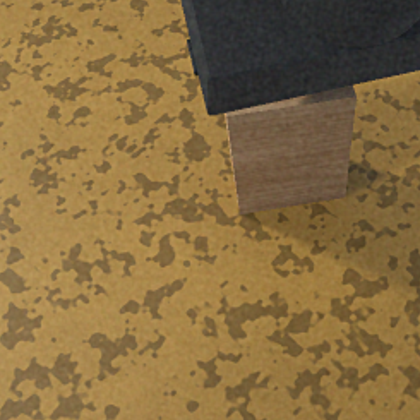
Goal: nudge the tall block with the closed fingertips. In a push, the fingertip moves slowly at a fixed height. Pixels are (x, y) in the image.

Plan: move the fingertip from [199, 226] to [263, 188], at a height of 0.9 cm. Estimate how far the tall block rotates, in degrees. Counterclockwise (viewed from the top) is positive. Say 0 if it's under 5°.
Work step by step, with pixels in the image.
In the image, it goes mostly right.
The center of mass is at [286, 137]. Projected to the push's height, it's at [287, 174].
The push's line passes through the center of mass.
Pushing right, through the center of mass, slides it with almost no turn.
Answer: 0
